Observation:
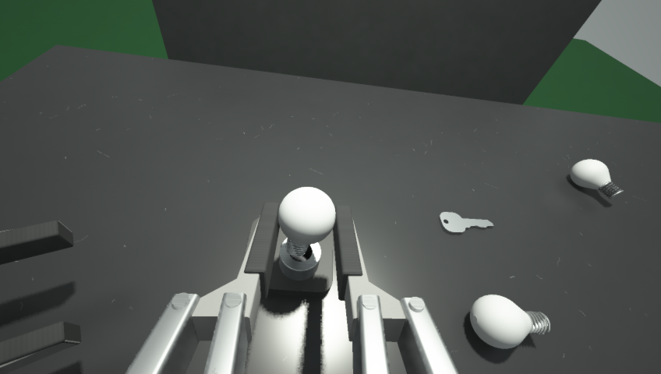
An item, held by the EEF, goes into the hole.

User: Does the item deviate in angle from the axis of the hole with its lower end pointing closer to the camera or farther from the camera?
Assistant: closer
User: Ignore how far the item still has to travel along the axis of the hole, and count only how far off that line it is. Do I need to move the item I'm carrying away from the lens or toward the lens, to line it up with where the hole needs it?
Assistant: I need to move it away from the lens.
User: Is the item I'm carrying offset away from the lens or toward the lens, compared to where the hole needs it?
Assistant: It's offset toward the lens.
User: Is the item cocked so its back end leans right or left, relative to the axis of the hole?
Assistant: right
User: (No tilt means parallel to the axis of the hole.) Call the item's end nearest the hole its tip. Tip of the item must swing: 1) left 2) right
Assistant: 2
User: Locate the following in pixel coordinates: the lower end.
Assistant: (295, 247)
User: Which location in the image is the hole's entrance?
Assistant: (300, 250)
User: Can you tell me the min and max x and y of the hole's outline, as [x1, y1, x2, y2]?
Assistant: [288, 240, 312, 261]
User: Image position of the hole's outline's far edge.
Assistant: (302, 240)
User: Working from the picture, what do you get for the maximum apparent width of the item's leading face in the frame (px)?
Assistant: 21 px
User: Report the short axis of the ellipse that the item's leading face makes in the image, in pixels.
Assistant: 18 px
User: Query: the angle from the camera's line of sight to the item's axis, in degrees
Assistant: 34°
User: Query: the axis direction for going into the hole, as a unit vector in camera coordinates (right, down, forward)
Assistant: [-0.15, 0.66, 0.74]
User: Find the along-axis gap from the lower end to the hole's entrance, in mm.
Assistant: 6.9 mm
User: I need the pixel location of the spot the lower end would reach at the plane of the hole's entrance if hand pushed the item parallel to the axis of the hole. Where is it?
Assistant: (295, 253)
